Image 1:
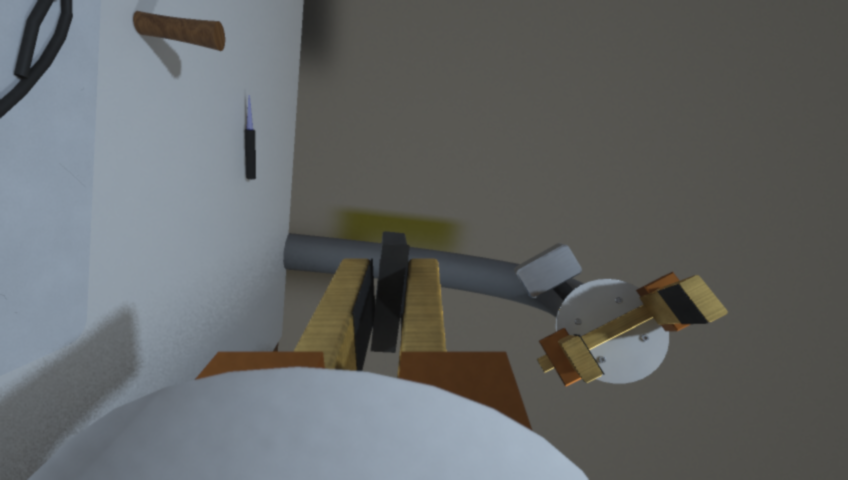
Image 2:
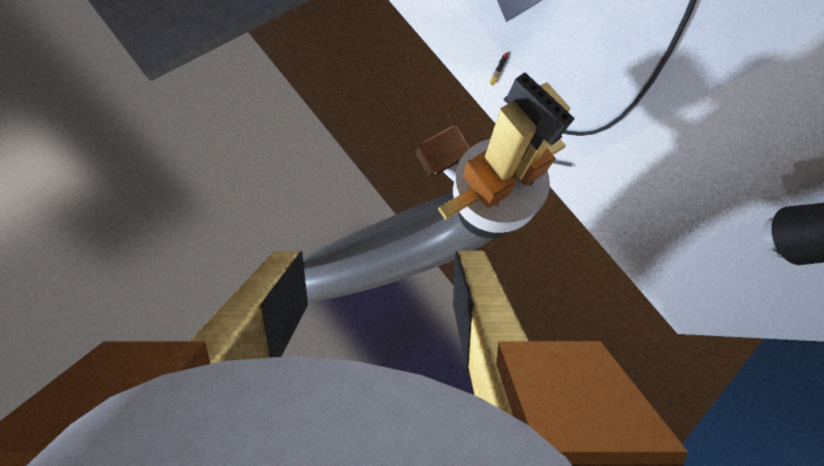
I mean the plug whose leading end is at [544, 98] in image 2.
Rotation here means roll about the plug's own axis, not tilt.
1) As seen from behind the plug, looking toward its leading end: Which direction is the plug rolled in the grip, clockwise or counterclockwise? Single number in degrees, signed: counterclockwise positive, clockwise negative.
-8
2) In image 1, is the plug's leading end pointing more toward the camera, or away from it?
away
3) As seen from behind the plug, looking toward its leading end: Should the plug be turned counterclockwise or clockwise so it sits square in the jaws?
counterclockwise
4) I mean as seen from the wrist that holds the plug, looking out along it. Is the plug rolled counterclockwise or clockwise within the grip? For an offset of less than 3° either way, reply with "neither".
clockwise
